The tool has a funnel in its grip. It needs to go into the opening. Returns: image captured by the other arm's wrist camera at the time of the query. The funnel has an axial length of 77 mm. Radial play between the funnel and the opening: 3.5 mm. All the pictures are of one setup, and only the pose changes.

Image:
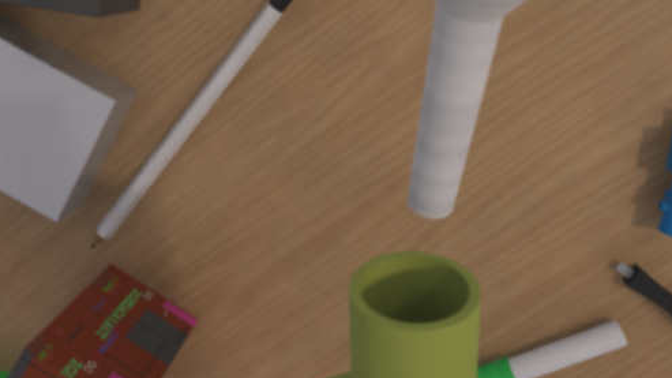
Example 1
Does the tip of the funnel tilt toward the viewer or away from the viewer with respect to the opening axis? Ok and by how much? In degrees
away, 10.9°
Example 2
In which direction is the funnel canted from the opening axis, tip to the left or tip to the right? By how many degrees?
left, 7.8°
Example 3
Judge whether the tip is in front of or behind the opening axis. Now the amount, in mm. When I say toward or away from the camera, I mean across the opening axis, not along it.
behind, 6 mm
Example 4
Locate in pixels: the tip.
(430, 202)
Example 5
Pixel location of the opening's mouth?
(414, 287)
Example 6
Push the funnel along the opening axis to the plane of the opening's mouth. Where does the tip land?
(429, 264)

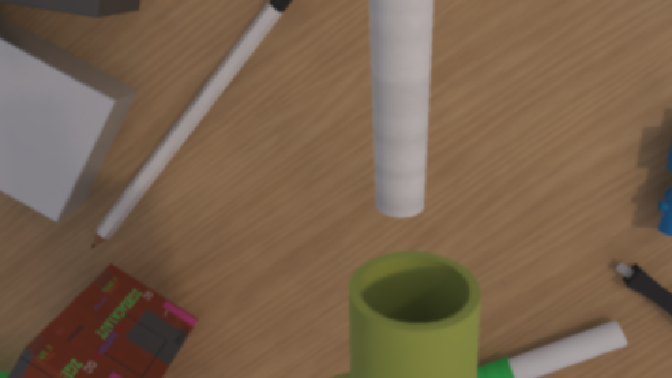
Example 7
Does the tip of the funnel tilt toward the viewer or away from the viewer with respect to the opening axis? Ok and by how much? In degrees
toward, 0.3°
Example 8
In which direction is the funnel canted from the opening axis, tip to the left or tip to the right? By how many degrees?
0.0°
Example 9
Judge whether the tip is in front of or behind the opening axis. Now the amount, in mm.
behind, 2 mm
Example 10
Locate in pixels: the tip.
(399, 205)
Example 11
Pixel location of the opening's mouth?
(414, 287)
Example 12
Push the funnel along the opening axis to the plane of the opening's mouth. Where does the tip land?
(399, 278)

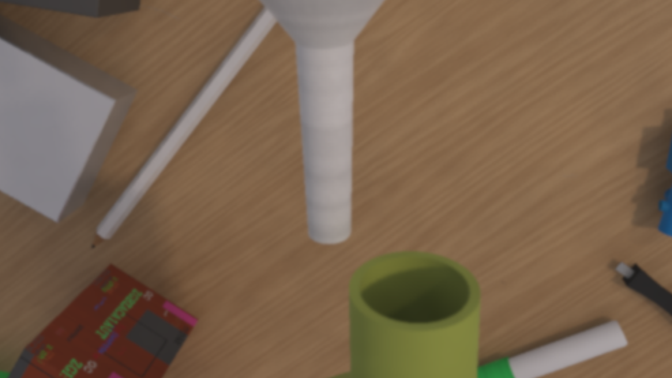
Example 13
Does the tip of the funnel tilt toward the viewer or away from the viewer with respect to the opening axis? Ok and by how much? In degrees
away, 0.3°
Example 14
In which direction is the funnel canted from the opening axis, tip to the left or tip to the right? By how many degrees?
left, 0.2°
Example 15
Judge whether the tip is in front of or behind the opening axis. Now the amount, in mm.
behind, 11 mm
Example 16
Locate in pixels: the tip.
(329, 232)
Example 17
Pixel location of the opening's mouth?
(414, 287)
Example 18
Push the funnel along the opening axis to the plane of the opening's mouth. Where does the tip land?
(329, 243)

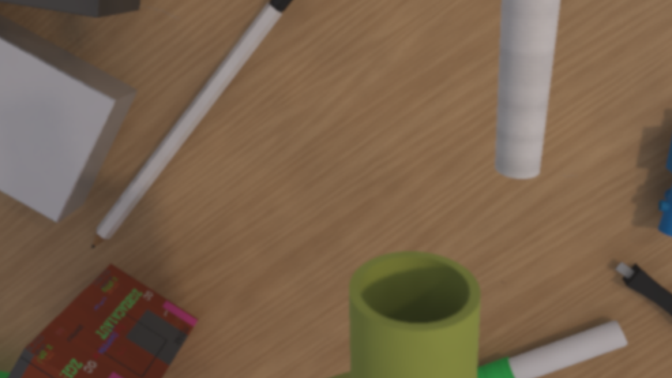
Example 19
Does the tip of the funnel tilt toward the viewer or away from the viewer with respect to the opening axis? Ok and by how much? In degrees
toward, 1.3°
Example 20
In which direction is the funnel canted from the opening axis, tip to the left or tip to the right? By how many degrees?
left, 0.9°
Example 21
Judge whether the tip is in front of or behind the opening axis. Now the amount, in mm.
behind, 15 mm
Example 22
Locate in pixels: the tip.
(517, 168)
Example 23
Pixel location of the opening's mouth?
(414, 287)
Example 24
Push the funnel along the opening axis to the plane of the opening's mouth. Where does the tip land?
(512, 236)

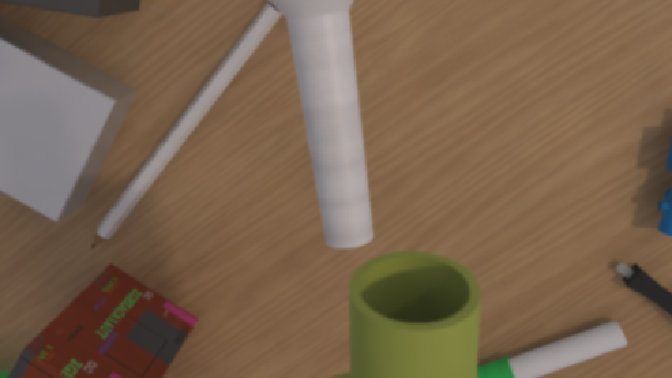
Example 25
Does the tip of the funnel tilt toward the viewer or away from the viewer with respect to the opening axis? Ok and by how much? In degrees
toward, 10.9°
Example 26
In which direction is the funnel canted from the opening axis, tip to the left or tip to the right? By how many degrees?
right, 7.2°
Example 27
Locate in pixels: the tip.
(349, 239)
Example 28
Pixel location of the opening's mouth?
(414, 287)
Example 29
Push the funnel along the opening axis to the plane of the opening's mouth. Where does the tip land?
(350, 288)

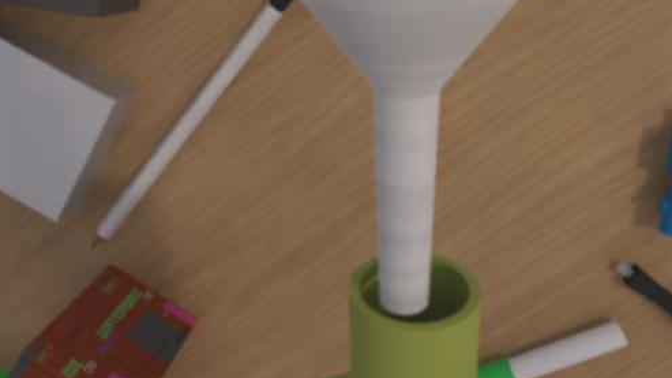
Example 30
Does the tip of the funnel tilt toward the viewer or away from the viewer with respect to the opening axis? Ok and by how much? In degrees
away, 0.2°
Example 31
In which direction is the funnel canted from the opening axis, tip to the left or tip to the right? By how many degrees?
left, 0.1°
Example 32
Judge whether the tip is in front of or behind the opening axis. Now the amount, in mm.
in front, 3 mm
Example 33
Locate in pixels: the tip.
(403, 299)
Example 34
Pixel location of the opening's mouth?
(414, 287)
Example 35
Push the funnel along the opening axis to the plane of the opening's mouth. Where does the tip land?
(403, 300)

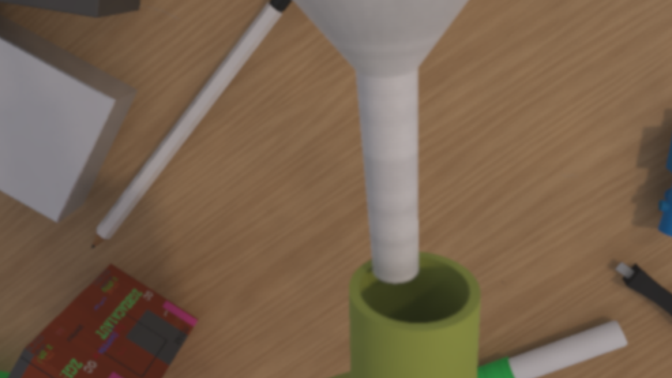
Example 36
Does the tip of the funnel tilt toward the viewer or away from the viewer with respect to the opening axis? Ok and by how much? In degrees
toward, 0.3°
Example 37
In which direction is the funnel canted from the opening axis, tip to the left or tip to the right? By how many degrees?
right, 2.4°
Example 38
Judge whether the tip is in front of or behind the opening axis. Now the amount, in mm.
behind, 4 mm
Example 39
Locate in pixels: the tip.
(395, 269)
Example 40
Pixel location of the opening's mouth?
(414, 287)
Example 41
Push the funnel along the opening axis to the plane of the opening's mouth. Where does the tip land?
(395, 271)

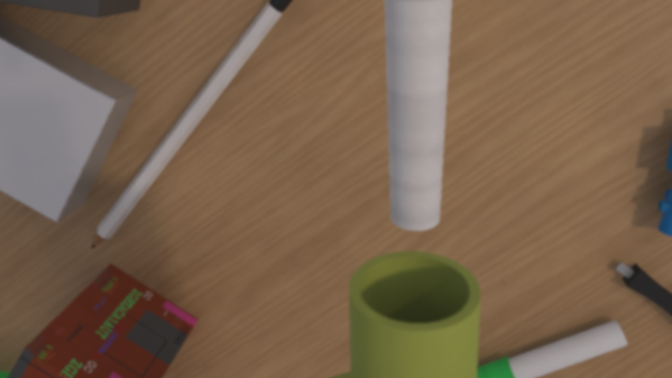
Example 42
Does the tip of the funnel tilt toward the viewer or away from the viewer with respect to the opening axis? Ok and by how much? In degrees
0.0°
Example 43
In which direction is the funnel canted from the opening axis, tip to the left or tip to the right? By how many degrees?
0.0°
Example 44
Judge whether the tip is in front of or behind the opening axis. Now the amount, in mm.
0 mm
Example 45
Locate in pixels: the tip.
(415, 217)
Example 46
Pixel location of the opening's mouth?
(414, 287)
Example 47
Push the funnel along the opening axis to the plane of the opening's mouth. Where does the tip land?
(414, 287)
